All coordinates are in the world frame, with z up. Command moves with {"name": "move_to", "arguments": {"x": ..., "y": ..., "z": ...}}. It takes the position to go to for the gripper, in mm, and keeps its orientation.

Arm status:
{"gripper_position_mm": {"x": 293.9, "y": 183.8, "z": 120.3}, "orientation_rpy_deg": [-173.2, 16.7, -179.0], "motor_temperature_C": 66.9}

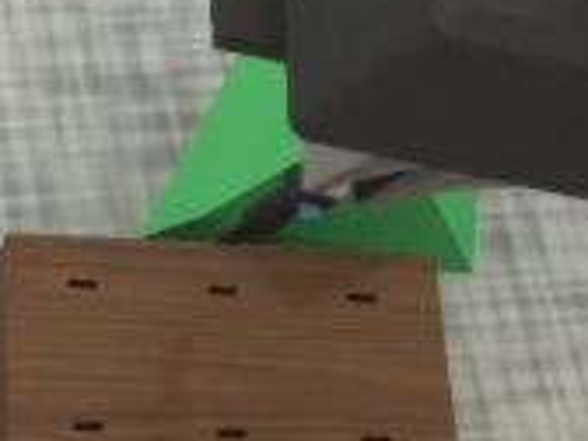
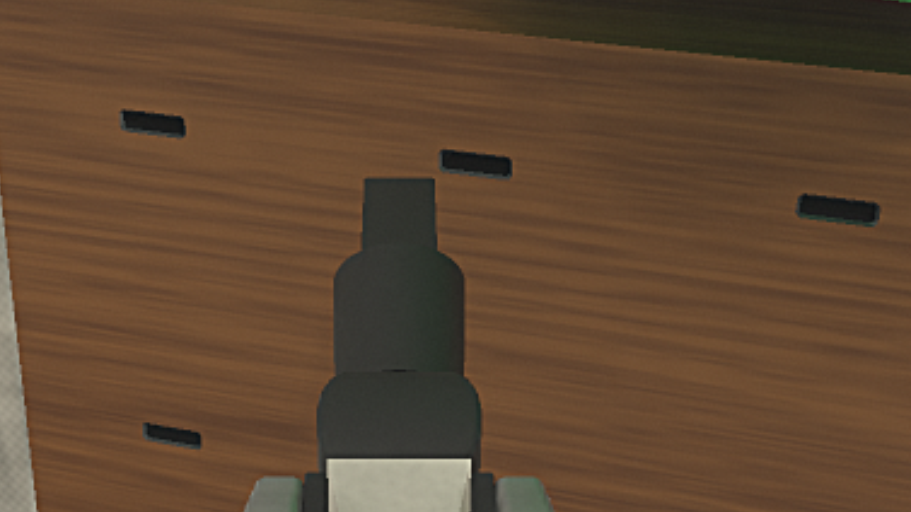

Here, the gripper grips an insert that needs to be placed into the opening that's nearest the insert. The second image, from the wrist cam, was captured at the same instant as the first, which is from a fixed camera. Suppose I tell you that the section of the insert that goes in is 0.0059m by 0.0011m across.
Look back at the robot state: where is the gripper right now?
{"x": 293.9, "y": 183.8, "z": 120.3}

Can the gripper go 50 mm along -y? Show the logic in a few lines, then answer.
Now at {"x": 293.9, "y": 183.8, "z": 120.3}
Move by {"x": 0.0, "y": -50.0, "z": 0.0}
x: 293.9 + 0.0 = 293.9
y: 183.8 - 50.0 = 133.8
z: 120.3 + 0.0 = 120.3
Answer: {"name": "move_to", "arguments": {"x": 293.9, "y": 133.8, "z": 120.3}}

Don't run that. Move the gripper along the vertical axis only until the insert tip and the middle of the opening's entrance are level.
{"name": "move_to", "arguments": {"x": 293.9, "y": 183.8, "z": 104.4}}
